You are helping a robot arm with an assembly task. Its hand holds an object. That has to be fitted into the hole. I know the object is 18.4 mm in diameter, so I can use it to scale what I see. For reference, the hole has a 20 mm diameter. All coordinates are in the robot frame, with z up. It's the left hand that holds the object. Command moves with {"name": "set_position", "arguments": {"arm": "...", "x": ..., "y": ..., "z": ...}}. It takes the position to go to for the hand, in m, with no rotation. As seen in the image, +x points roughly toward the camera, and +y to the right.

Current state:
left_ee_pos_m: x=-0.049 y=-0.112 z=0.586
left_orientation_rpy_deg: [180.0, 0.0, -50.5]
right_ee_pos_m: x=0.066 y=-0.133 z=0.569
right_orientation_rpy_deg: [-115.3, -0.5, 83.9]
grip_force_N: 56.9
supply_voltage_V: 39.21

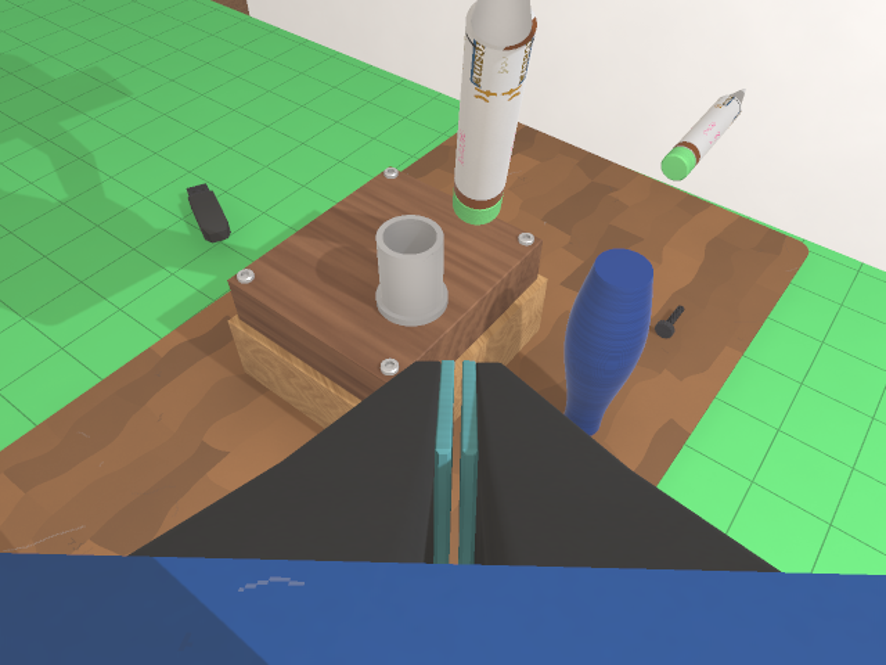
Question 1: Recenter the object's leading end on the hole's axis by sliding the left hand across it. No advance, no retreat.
{"name": "set_position", "arguments": {"arm": "left", "x": -0.036, "y": -0.138, "z": 0.586}}
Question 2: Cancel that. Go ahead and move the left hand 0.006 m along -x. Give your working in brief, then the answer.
Now at x=-0.049 y=-0.112 z=0.586
Move by x=-0.006 y=0.000 z=0.000
x: -0.049 - 0.006 = -0.055
y: -0.112 + 0.000 = -0.112
z: 0.586 + 0.000 = 0.586
Answer: {"name": "set_position", "arguments": {"arm": "left", "x": -0.055, "y": -0.112, "z": 0.586}}
